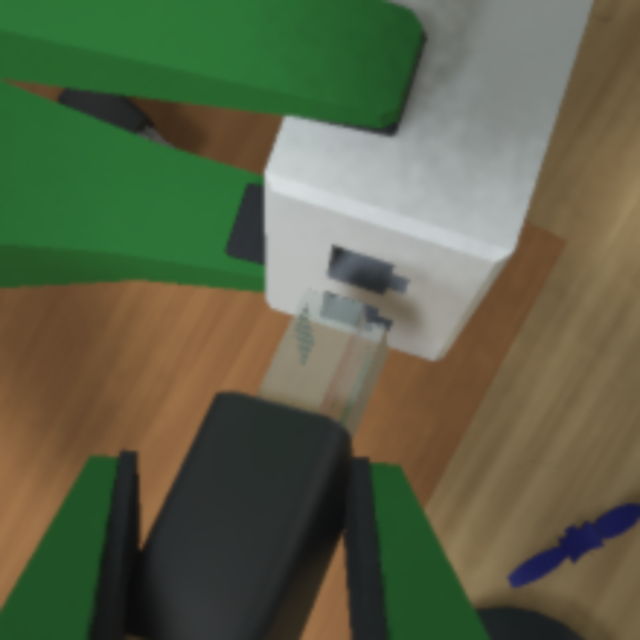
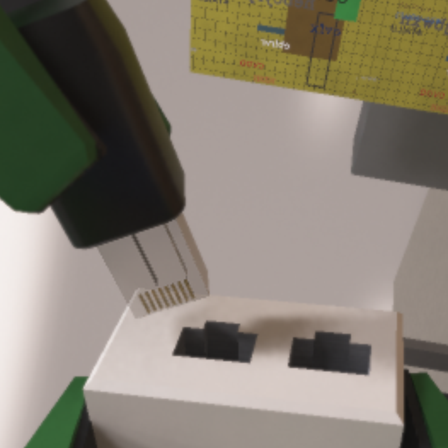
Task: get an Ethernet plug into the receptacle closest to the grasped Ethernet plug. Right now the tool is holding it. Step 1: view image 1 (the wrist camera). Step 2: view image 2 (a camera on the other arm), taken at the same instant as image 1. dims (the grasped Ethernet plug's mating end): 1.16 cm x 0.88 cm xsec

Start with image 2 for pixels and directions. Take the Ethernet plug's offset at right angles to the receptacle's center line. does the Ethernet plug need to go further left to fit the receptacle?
no
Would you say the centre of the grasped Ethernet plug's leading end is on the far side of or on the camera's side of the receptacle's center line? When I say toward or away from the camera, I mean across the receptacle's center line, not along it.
far side
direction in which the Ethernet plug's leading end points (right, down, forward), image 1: [0.38, -0.82, 0.43]
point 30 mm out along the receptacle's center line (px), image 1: (275, 516)
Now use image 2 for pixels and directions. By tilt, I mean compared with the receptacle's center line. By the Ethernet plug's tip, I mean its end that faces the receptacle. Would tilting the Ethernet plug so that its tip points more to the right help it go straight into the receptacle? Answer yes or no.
no
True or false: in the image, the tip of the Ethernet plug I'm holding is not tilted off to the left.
True
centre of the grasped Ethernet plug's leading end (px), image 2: (172, 295)
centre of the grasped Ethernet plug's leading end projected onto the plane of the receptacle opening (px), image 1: (364, 254)
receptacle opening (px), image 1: (359, 271)
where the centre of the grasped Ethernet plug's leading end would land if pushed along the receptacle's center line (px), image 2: (177, 340)
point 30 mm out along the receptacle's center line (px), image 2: (204, 164)
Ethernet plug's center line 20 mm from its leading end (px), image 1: (272, 481)
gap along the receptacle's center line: 8.6 mm
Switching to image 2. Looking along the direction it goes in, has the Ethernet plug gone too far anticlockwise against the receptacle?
Yes
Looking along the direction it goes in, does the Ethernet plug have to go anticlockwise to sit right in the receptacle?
No
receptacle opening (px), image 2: (215, 344)
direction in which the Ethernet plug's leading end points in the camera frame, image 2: [0.30, 0.73, 0.61]
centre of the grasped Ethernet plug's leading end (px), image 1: (339, 326)
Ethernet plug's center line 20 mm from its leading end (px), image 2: (116, 178)
